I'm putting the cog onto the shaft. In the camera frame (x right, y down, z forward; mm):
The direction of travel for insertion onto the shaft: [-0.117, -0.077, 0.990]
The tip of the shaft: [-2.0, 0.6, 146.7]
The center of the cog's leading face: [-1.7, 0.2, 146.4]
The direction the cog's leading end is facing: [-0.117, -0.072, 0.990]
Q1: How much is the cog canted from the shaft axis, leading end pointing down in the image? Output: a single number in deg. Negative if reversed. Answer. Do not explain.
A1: 0
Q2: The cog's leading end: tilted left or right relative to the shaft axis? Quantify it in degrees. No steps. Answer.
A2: 0°
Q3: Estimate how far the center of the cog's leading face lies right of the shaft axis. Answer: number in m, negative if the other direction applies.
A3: 0.000
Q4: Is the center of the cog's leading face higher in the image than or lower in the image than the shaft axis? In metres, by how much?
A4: 0.000 m
